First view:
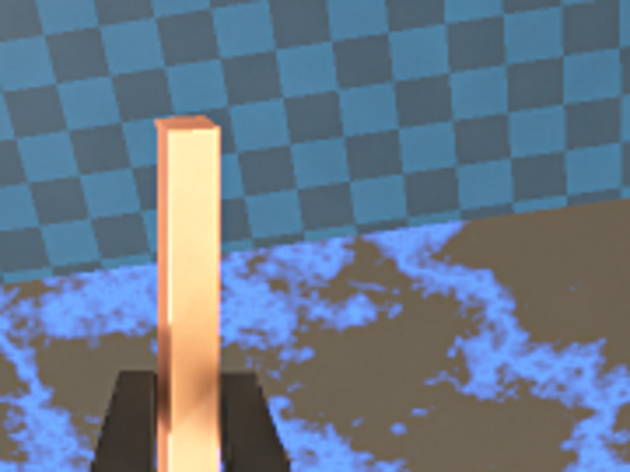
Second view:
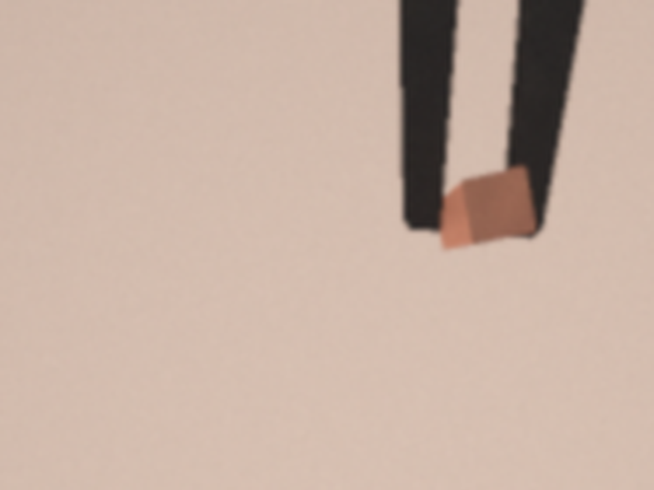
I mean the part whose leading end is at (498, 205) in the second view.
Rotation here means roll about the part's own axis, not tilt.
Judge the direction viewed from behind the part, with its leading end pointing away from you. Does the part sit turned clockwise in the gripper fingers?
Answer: Yes
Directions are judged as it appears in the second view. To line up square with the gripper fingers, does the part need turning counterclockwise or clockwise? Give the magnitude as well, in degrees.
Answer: Clockwise, 15.7°
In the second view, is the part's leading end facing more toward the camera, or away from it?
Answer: Toward
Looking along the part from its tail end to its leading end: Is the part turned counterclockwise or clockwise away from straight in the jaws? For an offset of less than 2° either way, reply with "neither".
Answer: Clockwise
